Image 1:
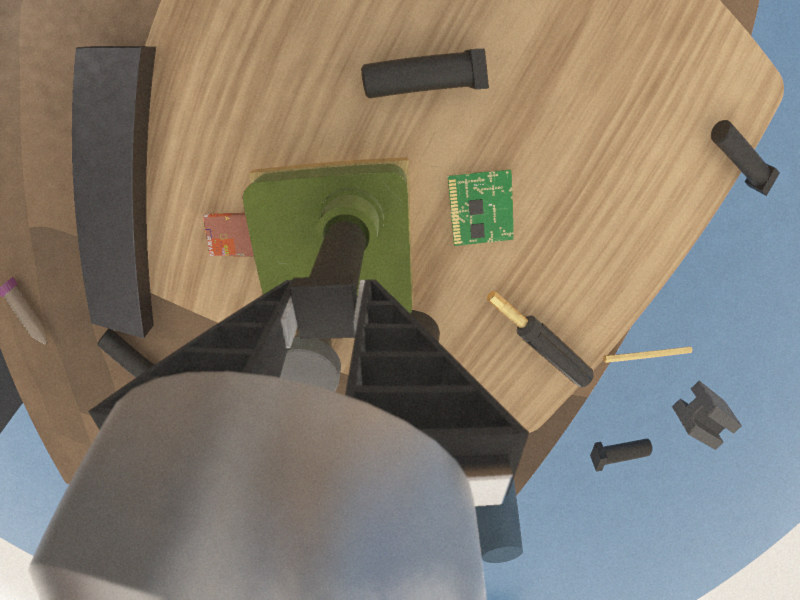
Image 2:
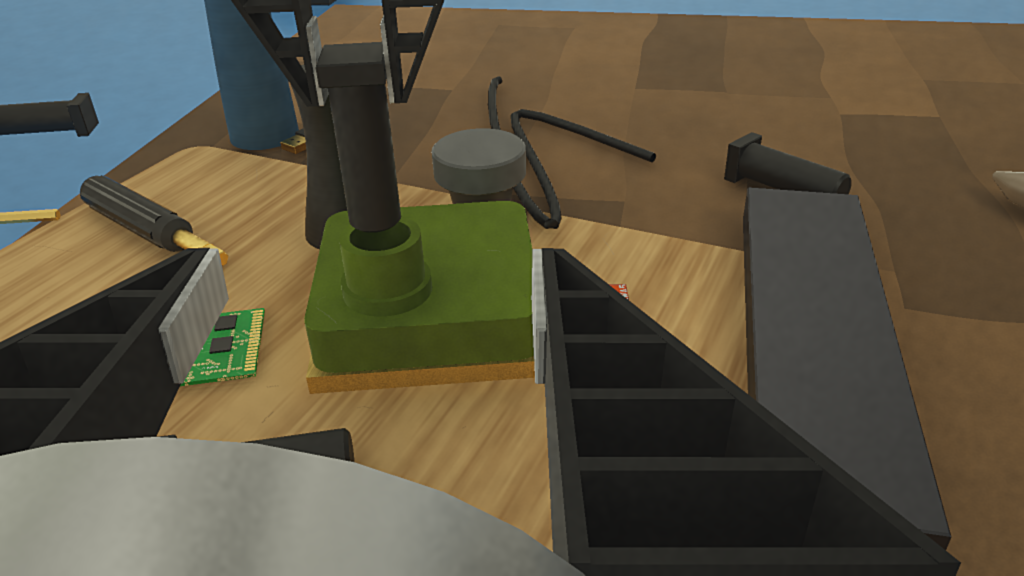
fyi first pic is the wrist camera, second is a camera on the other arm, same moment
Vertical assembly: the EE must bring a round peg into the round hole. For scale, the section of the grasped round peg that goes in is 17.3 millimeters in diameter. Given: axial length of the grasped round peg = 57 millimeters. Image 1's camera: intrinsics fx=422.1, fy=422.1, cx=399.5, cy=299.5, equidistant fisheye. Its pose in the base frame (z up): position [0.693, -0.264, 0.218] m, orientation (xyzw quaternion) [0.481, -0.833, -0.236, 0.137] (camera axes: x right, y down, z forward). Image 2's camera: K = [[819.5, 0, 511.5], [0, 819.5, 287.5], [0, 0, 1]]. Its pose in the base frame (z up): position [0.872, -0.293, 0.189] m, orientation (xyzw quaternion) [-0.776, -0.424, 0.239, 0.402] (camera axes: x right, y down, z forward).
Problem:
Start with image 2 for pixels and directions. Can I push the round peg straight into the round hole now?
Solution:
Yes. It's lined up and straight, so guide it straight in.
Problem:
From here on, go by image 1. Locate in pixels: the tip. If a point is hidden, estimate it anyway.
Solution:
x=345, y=239
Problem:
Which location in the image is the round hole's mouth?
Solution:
x=345, y=236
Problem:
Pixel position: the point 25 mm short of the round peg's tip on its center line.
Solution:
x=338, y=266
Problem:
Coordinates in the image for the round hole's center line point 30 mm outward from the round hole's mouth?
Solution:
x=337, y=268
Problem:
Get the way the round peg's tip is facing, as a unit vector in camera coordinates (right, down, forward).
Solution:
[0.00, -0.52, 0.85]
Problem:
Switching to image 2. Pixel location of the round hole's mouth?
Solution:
x=380, y=234
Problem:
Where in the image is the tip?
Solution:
x=375, y=221
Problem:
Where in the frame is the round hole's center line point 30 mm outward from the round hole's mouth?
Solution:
x=368, y=154
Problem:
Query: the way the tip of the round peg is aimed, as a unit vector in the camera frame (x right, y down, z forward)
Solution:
[0.03, 0.83, 0.56]
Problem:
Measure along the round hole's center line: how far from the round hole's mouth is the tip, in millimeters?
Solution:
6.1 mm
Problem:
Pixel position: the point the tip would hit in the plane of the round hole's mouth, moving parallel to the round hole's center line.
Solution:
x=378, y=237
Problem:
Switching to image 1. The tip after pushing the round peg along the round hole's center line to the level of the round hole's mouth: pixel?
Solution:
x=347, y=233
